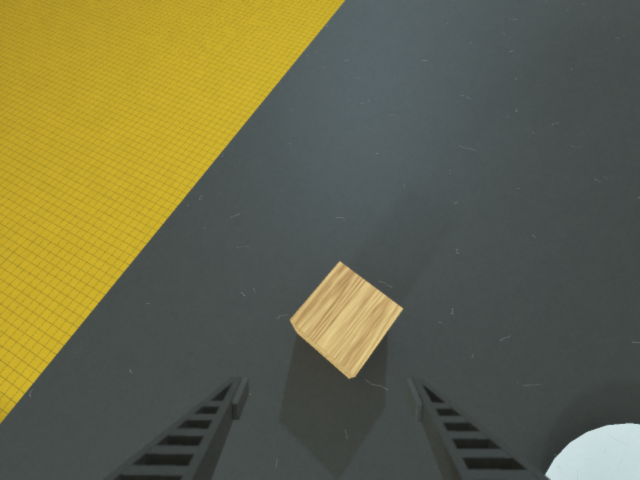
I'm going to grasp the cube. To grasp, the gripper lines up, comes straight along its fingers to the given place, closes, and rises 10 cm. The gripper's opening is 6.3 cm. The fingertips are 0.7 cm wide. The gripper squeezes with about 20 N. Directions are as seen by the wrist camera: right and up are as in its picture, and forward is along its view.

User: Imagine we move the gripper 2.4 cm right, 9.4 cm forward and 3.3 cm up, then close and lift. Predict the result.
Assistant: The fingers miss it, and close on air.

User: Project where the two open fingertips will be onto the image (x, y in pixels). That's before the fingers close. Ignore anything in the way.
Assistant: (312, 275) and (401, 275)
